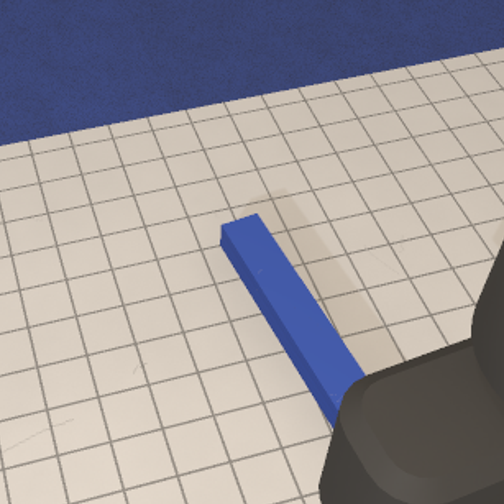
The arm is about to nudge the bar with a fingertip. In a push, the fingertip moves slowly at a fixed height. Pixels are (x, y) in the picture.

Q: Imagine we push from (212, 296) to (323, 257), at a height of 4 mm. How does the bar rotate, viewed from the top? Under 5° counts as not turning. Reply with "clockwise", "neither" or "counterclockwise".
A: clockwise
